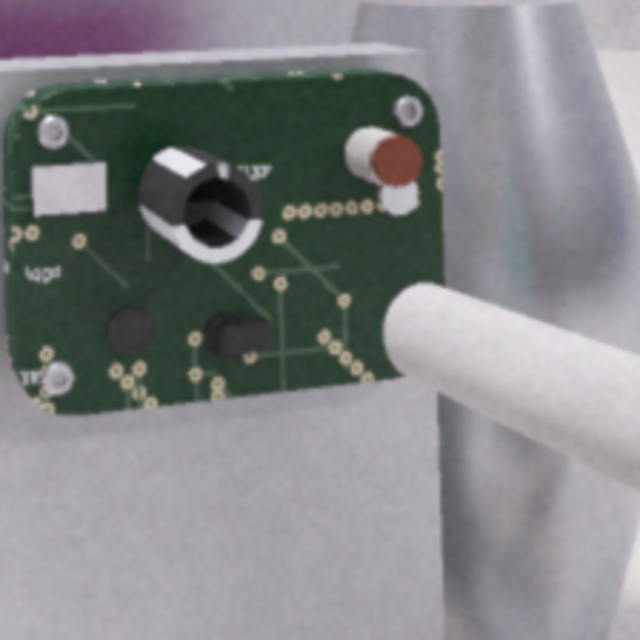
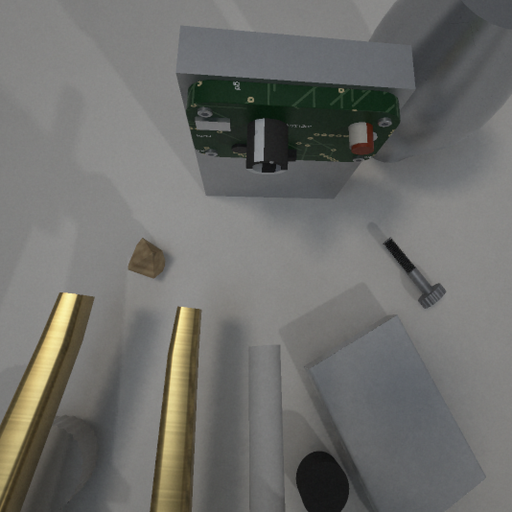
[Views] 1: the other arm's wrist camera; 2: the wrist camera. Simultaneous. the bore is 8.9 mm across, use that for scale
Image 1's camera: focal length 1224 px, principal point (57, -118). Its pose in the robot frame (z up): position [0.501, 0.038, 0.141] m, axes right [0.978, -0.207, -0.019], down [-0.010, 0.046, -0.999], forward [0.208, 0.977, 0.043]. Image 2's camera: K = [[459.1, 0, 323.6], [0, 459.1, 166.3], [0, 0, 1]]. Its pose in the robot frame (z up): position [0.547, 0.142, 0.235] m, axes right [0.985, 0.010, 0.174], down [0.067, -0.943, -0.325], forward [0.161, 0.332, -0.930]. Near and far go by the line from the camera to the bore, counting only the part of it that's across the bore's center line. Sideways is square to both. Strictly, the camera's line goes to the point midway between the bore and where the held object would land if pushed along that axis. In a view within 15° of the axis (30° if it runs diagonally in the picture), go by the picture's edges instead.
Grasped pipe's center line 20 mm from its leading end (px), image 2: (266, 433)
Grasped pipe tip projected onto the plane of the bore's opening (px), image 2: (267, 167)
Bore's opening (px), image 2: (267, 168)
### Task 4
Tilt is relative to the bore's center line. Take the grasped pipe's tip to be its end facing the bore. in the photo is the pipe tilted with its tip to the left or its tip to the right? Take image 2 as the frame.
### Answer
left
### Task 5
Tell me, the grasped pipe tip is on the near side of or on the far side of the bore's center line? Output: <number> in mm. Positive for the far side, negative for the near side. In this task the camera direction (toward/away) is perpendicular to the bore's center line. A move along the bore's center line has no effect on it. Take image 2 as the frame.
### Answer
-0.1
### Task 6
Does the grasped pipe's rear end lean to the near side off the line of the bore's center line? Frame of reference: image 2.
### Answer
Yes
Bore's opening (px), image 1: (217, 212)
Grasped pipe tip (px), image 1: (425, 332)
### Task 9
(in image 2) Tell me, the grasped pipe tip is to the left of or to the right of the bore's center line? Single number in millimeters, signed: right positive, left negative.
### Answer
0.3
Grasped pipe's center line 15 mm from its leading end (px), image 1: (536, 378)
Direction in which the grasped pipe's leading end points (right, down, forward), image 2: [-0.07, -0.92, 0.38]
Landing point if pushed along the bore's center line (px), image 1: (219, 211)
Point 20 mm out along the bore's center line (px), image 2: (265, 235)
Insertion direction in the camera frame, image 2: [-0.02, -0.94, 0.33]
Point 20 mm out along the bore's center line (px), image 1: (283, 251)
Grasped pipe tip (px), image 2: (264, 345)
